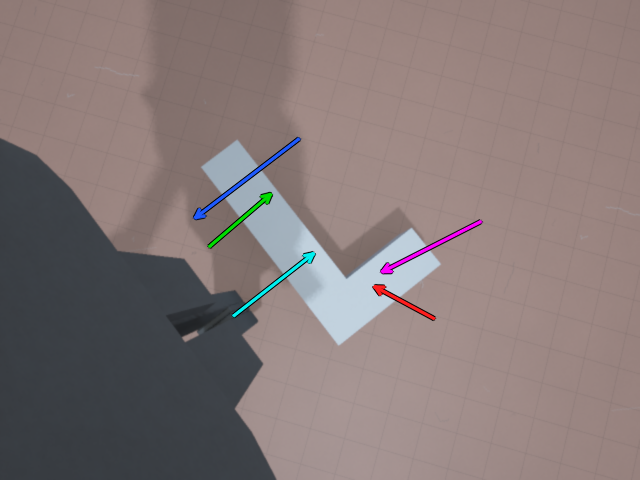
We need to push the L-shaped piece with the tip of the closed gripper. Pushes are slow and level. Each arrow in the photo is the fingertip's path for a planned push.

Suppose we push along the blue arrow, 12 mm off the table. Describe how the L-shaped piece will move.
It slides, and turns counterclockwise by about 35° (seen from above).
